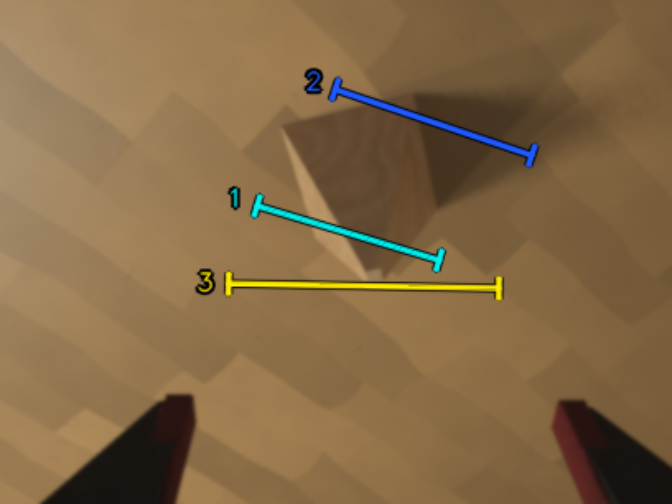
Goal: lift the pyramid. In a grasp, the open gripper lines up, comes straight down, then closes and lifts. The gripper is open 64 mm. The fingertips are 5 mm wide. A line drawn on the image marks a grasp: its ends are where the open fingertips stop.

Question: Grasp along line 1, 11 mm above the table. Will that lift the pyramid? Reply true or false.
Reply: false
